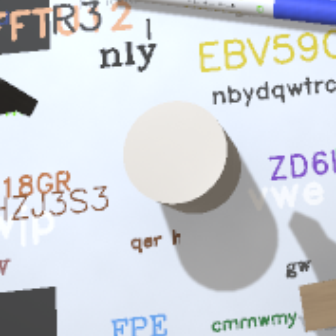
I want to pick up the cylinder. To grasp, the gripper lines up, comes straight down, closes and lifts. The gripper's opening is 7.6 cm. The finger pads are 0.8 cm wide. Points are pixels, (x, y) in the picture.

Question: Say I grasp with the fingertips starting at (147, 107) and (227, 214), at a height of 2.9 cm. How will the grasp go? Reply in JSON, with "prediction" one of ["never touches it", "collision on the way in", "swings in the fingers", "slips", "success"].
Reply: {"prediction": "success"}
